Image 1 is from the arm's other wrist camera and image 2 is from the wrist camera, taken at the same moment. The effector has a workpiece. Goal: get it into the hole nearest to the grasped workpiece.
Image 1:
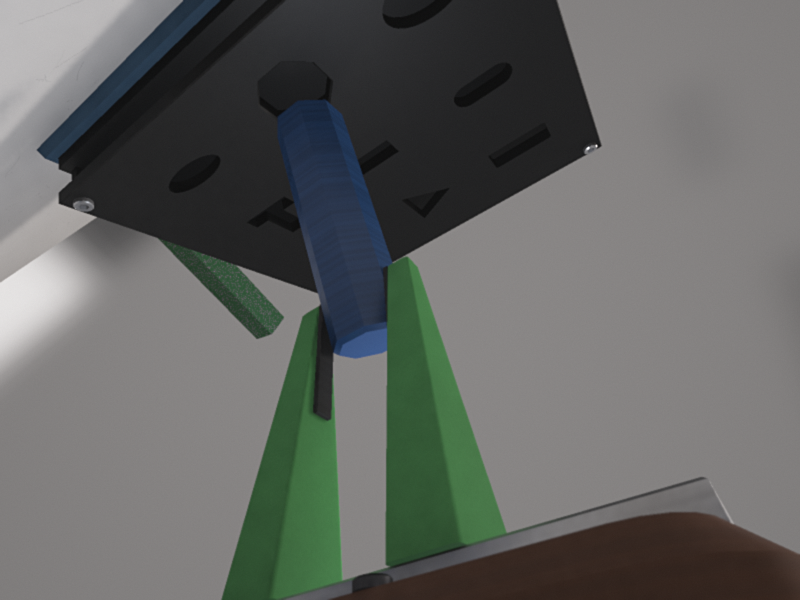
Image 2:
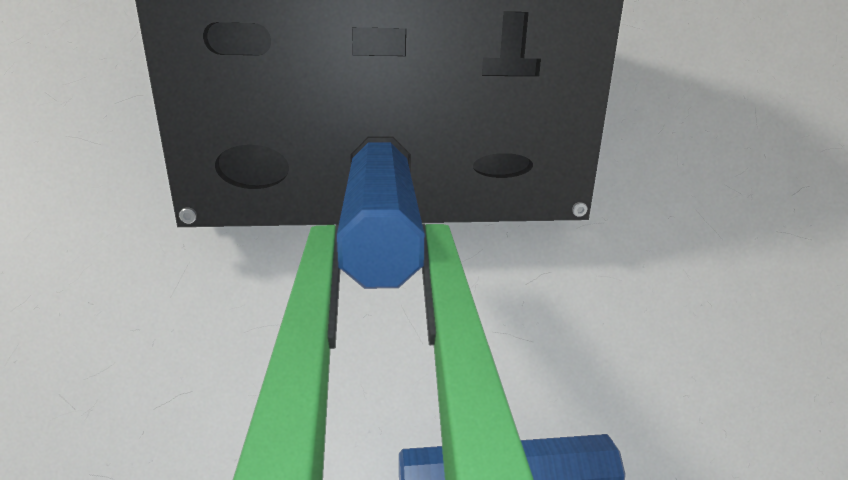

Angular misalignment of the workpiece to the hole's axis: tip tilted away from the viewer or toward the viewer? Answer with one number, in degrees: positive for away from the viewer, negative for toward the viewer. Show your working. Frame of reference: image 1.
Tip at [308, 123]
50 mm back along its center line: [348, 254]
If it were straight, that would be at [345, 256]
The difference has a component of 0.8 px toward the viewer
At about 1.78 px/mm, that's 0.8 / 1.78 = 0.4 mm
Its back end leans asin(0.4 / 50) = 0° that way
=> 0
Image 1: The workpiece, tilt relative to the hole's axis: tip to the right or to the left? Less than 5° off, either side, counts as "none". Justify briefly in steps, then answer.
Tip at [308, 123]
50 mm back along its center line: [348, 254]
If it were straight, that would be at [345, 256]
The difference has a component of 3.1 px to the right
At about 3.61 px/mm, that's 3.1 / 3.61 = 0.9 mm
Its back end leans asin(0.9 / 50) = 1° that way, so its tip points to the left
=> none
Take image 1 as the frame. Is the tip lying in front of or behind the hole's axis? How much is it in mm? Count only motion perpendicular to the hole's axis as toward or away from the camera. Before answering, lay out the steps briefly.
Image 1: tip at [308, 123], hole at [295, 93]
Image 2: tip at [380, 168], hole at [381, 166]
Let g be the gap along the axis, d the offset away from image 1's camera, and s the offset to the right in image 1
s ≈ 1.7 mm
In image 1 it looks 9.1 mm out along the axis: 0.67 g + 0.74 d - 0.01 s = 9.1
In image 2 it looks 0.8 mm out along the axis: 0.25 g - 0.79 d - 0.56 s = 0.8
Solving: g = 11.9 mm, d = 1.5 mm
=> Behind, 1.5 mm
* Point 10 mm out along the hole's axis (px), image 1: [301, 116]
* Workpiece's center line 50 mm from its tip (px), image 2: [380, 213]
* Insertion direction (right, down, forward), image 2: [-0.11, -0.39, 0.92]
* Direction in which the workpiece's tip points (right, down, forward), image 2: [-0.09, -0.39, 0.92]
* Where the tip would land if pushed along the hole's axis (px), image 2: [379, 161]
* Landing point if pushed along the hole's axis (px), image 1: [301, 96]
